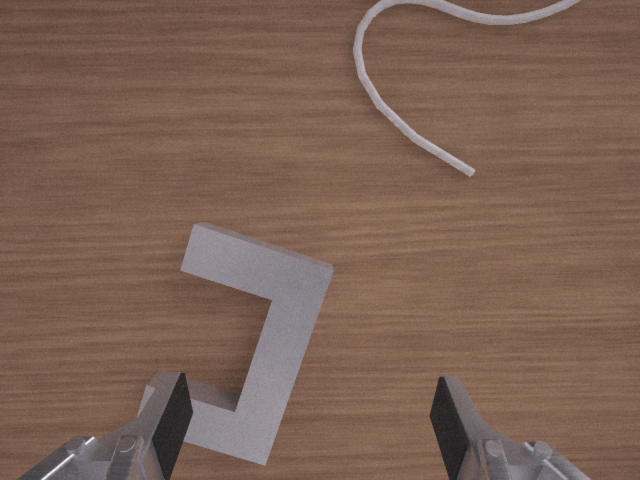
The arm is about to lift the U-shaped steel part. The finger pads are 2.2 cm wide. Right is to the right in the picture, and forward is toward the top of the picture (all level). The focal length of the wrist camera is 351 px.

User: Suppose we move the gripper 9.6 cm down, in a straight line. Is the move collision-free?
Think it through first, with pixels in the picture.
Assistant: Path of the gripper's tip: (312, 394) to (313, 313)
Height above the table: 7.0 cm to -2.6 cm
After 6.7 cm, a finger hits the table at (229, 343).
Answer: No

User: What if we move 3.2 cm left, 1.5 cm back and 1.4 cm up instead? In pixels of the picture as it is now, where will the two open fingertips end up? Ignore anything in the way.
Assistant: (85, 456) and (355, 459)

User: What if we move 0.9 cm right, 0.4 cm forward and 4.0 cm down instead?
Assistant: (235, 340) and (425, 343)
